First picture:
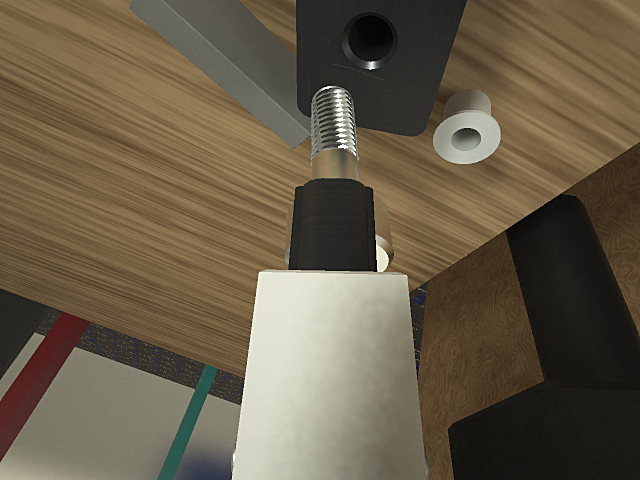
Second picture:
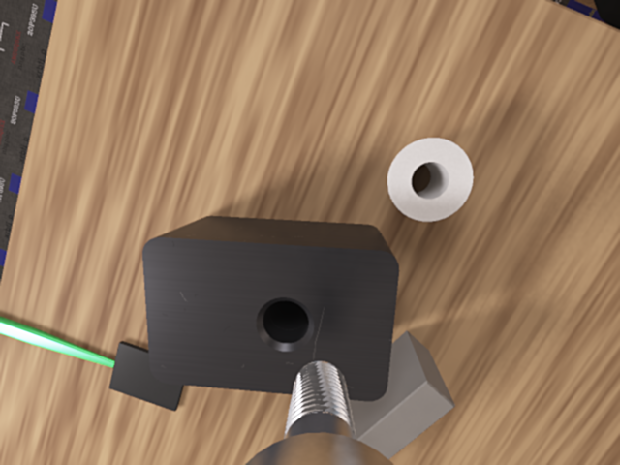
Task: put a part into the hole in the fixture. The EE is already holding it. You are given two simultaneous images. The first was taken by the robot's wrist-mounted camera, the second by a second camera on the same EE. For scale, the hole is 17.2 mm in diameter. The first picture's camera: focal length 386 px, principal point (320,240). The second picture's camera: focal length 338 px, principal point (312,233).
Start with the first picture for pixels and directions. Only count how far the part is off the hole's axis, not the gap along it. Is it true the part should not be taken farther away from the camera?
Yes

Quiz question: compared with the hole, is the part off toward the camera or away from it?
Away from it
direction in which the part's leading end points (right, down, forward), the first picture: [-0.01, -0.84, 0.55]
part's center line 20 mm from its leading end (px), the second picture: (320,418)

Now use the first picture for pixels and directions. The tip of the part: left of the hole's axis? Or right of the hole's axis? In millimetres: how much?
5 mm left

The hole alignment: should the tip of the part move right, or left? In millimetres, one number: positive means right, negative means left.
5
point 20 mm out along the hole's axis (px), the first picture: (359,70)
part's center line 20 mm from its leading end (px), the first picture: (333,139)
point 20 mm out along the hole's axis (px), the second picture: (274,355)

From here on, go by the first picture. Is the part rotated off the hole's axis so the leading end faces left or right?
left

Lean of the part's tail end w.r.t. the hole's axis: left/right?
right
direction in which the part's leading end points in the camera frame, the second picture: [0.02, 0.04, 1.00]
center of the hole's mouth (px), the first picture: (369,42)
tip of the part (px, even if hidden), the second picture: (319,386)
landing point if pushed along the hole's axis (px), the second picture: (323,349)
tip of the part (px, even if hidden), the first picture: (332,102)
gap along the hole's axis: 20 mm
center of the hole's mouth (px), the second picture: (284,324)
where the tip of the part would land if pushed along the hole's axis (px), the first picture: (343,73)
